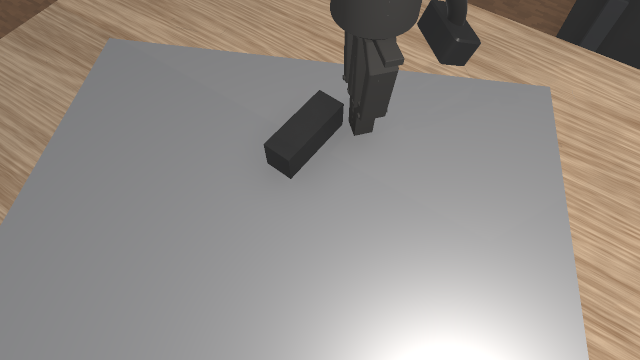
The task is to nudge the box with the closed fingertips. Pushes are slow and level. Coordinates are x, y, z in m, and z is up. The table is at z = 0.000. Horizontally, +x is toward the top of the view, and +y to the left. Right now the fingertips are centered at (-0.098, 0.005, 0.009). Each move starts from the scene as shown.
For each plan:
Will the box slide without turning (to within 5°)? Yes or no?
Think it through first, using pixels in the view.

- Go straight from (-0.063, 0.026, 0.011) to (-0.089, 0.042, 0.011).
Center of mass: (305, 133)
Path: (337, 95) to (320, 116)
The line of the push goes through the center of mass.
That leaves almost no lever to turn it.
Answer: Yes

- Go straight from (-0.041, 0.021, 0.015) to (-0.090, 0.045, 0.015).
Center of mass: (305, 133)
Path: (341, 76) to (317, 115)
The line of the push goes through the center of mass.
That leaves almost no lever to turn it.
Answer: Yes

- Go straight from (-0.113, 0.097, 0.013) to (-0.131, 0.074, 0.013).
Center of mass: (305, 133)
Path: (258, 136) to (283, 153)
Looking along the push, its line passes 0.028 m right of the center of mass.
Pushing on the right turns it counterclockwise.
Answer: No

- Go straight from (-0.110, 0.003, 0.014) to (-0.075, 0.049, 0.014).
Center of mass: (305, 133)
Path: (363, 133) to (312, 102)
Looking along the push, its line passes 0.032 m right of the center of mass.
Pushing on the right turns it counterclockwise.
Answer: No

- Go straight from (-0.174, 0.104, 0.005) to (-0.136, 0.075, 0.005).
Center of mass: (305, 133)
Path: (246, 201) to (282, 163)
The line of the push goes through the center of mass.
That leaves almost no lever to turn it.
Answer: Yes
